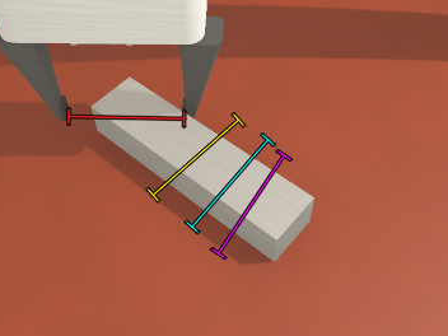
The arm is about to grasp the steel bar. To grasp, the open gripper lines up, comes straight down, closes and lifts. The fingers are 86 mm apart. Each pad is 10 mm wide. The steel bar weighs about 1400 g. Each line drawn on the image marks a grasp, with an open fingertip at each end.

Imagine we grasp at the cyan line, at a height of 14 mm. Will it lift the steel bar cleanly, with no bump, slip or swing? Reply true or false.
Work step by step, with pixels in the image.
Open fingertips: (192, 227) and (268, 139)
Way in: clear.
The fingers overlap it by 13 mm from their tips.
Width at the pads: 38 mm
Once gripped, the pads press on it head-on.
Weight: about 1400 g
Center of mass: (195, 161), 30 mm horizontally from the middle of where it's gripped
That's more twist than the pads can resist.
Answer: false
